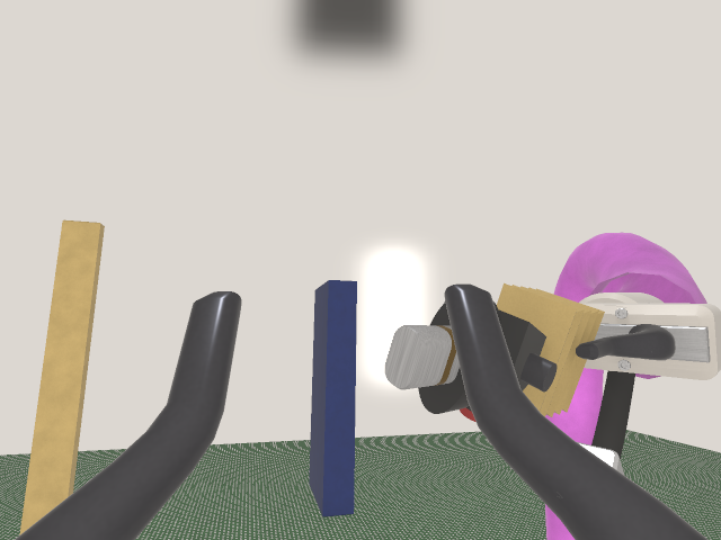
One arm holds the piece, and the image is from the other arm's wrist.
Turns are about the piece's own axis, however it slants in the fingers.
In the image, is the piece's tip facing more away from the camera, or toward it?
Toward
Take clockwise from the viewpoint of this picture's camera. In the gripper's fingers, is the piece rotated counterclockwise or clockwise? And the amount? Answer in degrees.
Clockwise, 20°
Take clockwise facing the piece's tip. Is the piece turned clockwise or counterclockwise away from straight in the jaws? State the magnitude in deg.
Clockwise, 20°
